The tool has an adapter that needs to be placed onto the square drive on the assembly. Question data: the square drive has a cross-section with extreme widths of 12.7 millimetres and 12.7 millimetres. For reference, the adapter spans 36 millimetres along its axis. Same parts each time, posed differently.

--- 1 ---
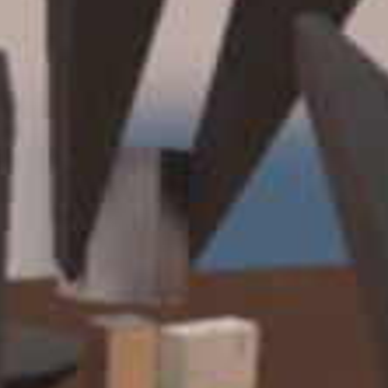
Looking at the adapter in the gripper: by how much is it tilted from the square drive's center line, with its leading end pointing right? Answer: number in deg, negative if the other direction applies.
0

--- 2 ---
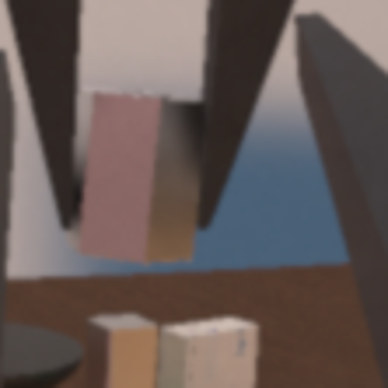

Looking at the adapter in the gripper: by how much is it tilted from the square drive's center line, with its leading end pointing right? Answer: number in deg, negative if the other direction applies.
-3

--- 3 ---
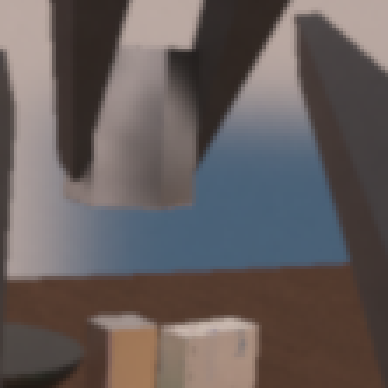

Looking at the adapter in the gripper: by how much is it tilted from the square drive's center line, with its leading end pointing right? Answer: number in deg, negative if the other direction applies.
0

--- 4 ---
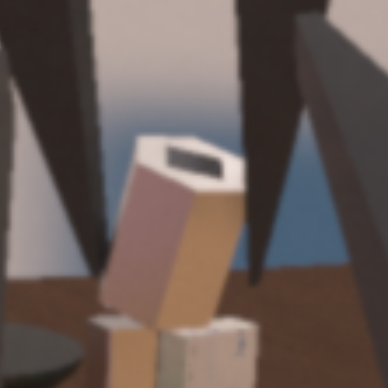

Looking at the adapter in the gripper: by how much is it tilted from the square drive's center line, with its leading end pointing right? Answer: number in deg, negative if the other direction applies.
-12

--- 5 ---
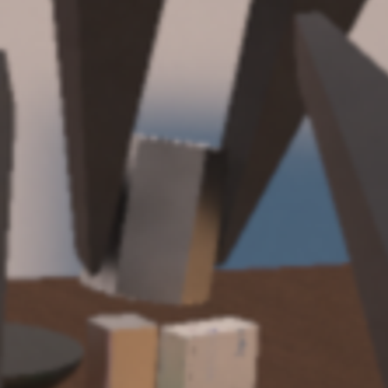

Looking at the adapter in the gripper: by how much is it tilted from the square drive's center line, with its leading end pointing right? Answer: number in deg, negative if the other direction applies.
-6

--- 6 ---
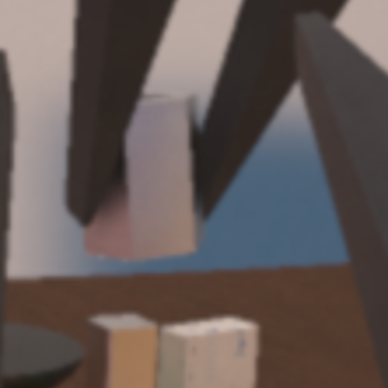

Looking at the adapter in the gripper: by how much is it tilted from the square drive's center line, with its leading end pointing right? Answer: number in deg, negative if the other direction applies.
6

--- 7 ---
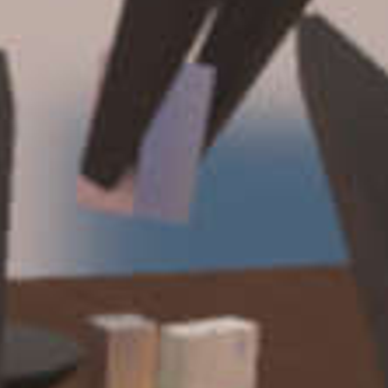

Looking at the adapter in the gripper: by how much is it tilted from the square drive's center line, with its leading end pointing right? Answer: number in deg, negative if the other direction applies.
-8

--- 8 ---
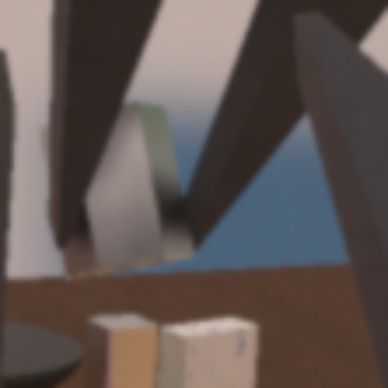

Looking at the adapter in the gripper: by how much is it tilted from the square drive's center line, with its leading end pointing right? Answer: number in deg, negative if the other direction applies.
13
